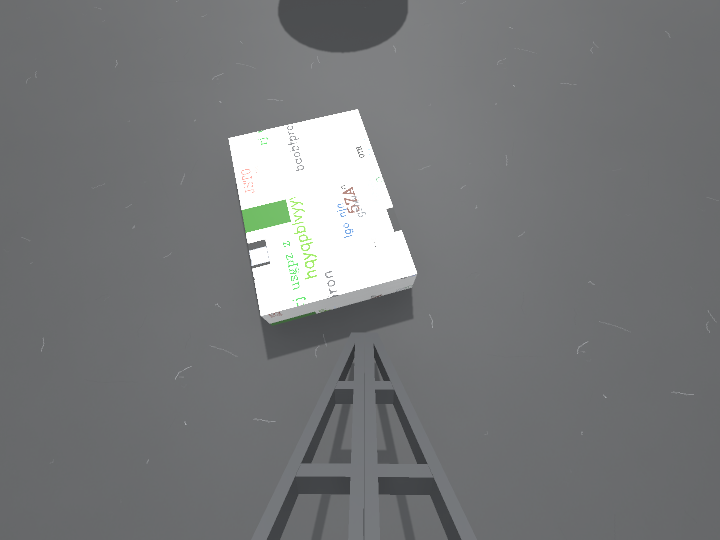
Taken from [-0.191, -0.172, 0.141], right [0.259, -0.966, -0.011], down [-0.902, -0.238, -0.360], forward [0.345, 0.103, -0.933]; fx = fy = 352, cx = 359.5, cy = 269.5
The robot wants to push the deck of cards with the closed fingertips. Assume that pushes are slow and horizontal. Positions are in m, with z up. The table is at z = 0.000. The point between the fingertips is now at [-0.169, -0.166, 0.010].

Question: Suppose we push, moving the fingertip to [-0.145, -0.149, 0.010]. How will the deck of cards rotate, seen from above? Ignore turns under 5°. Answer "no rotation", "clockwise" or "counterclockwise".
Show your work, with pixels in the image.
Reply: The push goes from [364, 338] to [337, 269].
In the image, it goes mostly up.
The center of mass is at [317, 210].
The push's line passes through the center of mass.
Pushing up, through the center of mass, slides it with almost no turn.
Answer: no rotation
